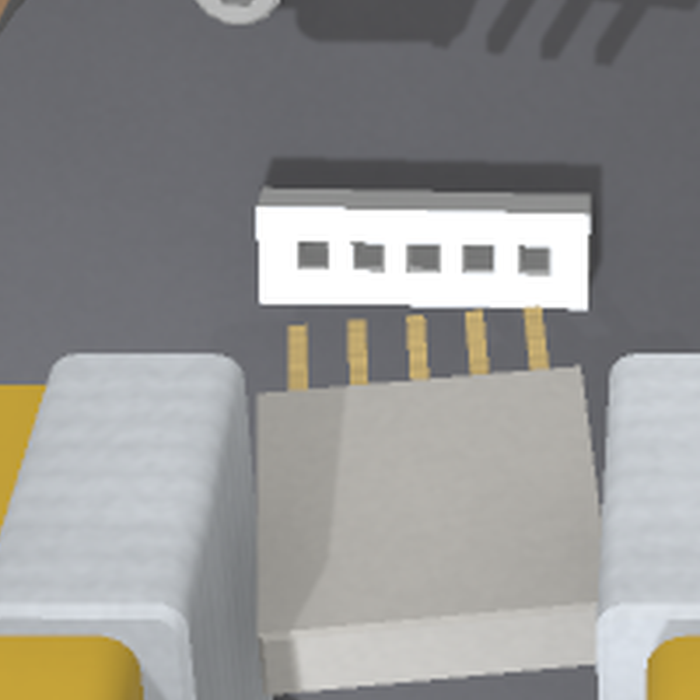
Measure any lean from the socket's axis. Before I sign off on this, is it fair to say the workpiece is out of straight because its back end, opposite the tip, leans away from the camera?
Yes
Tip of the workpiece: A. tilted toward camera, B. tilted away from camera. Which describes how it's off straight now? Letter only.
A
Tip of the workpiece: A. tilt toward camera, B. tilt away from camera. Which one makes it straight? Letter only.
B
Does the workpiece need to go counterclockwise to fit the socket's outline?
No
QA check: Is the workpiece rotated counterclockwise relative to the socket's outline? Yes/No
Yes
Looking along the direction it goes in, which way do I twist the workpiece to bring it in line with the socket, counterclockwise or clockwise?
Twist it 2° clockwise.
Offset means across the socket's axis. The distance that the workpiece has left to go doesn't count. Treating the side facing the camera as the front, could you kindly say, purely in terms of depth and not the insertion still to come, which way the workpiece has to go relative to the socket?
Toward the back
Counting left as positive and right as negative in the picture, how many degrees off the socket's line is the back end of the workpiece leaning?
-9°
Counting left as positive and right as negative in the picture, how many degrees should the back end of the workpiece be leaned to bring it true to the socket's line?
9°
